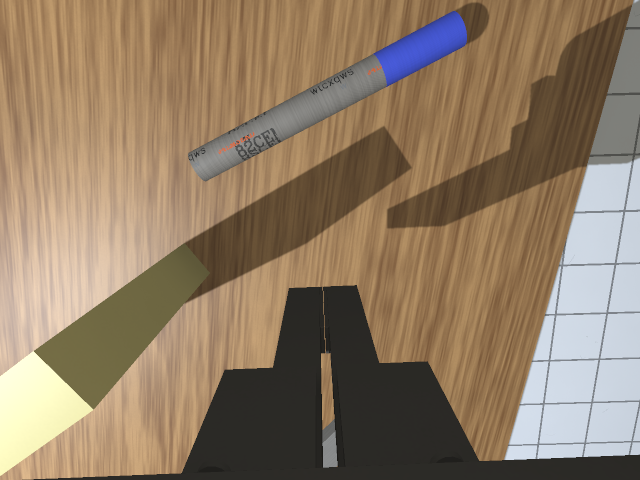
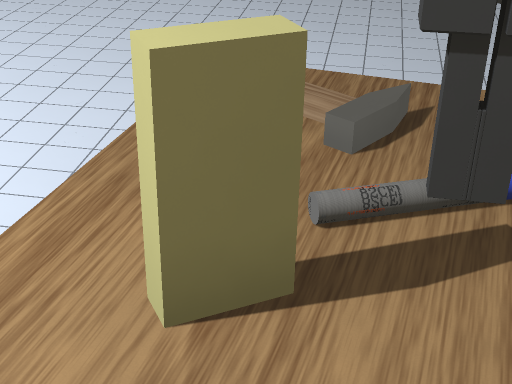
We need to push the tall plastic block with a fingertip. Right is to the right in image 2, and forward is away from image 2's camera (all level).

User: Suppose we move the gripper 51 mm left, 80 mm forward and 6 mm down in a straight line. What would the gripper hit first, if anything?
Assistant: Nothing
